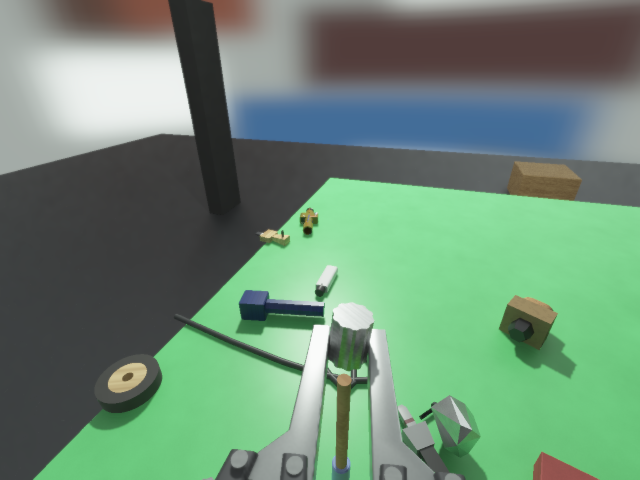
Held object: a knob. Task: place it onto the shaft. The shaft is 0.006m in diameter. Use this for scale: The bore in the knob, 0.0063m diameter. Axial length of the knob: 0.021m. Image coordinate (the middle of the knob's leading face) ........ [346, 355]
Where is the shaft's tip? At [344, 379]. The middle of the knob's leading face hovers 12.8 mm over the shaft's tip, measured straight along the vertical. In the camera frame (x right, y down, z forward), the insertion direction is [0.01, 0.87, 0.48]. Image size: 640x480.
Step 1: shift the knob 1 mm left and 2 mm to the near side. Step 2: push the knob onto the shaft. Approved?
Not yet. Tilt the knob's upper end 5° left and 3° to the near side, pivoting on its bottom. Then make that move, and push it straight on.
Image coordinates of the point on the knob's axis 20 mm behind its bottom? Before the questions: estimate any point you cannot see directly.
[353, 316]
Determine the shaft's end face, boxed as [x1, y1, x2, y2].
[337, 373, 351, 385]
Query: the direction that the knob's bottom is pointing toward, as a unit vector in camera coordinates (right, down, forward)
[-0.09, 0.89, 0.44]
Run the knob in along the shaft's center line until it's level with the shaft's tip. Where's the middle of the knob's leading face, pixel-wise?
[345, 376]
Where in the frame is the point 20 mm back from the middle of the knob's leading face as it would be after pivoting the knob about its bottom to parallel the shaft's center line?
[348, 318]
